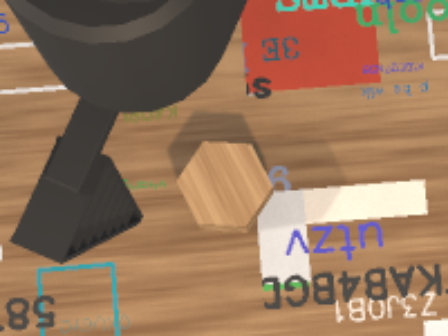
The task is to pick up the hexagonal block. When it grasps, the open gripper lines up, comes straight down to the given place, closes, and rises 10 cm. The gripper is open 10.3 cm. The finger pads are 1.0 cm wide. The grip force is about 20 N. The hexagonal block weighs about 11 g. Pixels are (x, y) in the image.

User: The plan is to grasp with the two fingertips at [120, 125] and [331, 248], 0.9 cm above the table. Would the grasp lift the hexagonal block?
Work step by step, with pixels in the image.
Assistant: Way in: clear.
The fingers overlap it by 0.8 cm from their tips.
Width at the pads: 3.4 cm
Once gripped, the pads press on it head-on.
Weight: about 11 g
Center of mass: [225, 187], 0.0 cm horizontally from the middle of where it's gripped
The pads can hold that.
Answer: Yes.
